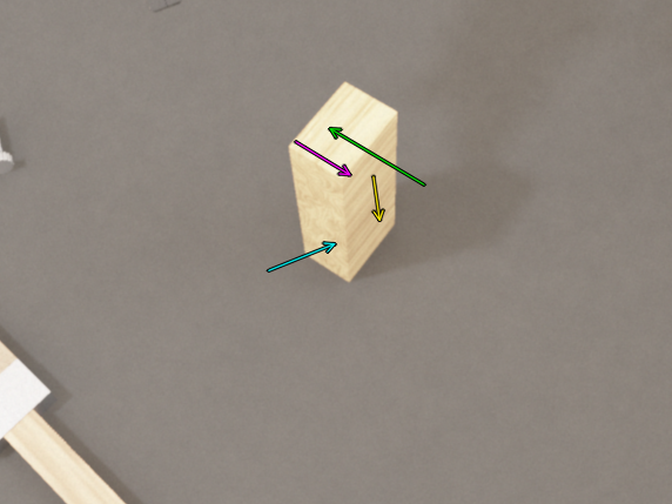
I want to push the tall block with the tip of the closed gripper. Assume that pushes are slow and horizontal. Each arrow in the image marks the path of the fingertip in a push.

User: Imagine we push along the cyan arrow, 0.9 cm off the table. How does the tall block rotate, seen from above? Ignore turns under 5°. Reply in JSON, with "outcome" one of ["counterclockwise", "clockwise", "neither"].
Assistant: {"outcome": "neither"}
